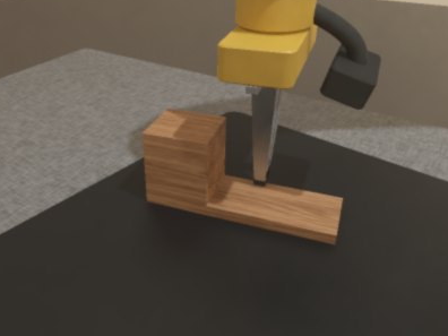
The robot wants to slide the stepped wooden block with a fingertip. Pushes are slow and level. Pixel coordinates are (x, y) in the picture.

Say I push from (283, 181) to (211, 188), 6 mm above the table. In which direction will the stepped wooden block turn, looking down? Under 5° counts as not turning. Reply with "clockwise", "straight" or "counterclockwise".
clockwise
